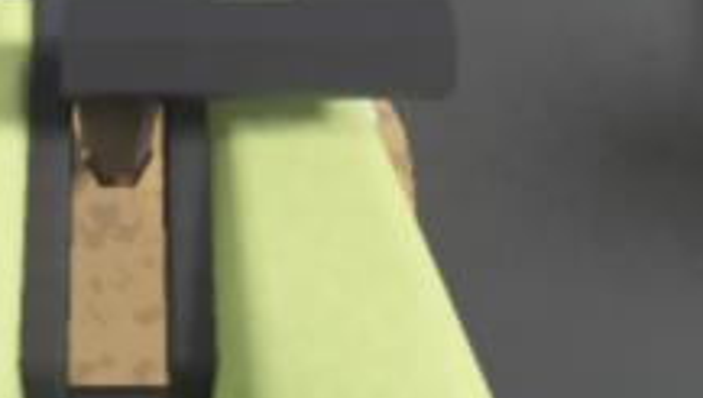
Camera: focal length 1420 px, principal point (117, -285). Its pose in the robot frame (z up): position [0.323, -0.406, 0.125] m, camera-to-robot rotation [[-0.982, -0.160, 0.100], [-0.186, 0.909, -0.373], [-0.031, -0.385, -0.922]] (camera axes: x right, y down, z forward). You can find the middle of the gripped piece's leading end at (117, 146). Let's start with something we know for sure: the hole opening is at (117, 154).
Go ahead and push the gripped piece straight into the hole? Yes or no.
Yes. It's lined up and straight, so slide it straight in.

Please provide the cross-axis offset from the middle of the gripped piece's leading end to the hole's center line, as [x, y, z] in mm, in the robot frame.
[0.1, 0.3, 0.0]

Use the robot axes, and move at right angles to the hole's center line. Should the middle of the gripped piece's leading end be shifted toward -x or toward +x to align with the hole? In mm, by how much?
0 mm

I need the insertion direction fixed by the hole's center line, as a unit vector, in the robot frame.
[0.00, 0.00, -1.00]

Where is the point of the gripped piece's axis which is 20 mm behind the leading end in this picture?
(117, 113)

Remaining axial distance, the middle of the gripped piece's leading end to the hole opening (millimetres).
Can't tell exactly from nearly end-on: about 0 to 7 mm. A side view would settle it.

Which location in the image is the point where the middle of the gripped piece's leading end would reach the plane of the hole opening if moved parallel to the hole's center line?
(118, 151)

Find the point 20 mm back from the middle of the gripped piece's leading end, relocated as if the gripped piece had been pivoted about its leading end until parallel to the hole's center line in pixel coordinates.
(108, 114)
